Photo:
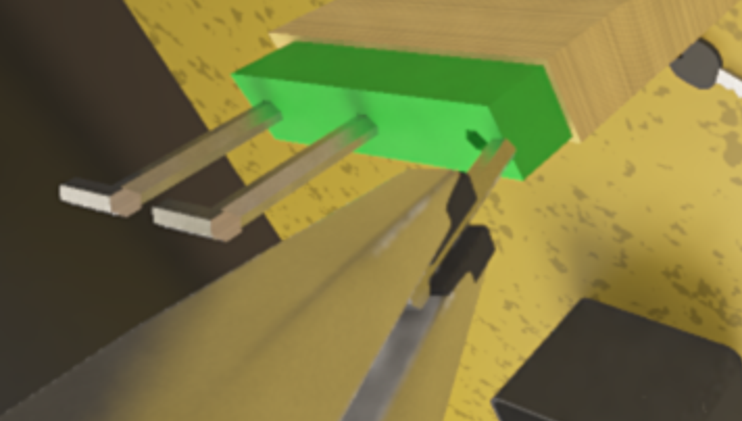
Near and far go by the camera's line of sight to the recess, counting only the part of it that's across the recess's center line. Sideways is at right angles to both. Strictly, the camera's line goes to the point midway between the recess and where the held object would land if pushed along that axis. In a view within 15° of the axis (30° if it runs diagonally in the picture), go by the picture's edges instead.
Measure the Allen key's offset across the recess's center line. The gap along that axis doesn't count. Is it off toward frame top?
No

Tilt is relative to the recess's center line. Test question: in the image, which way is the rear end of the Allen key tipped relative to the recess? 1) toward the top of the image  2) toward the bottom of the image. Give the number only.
2

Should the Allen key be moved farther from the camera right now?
Yes

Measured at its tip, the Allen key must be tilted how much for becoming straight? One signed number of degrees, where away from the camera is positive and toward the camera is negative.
-19°

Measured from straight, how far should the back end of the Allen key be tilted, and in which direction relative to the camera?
19°, away from the camera
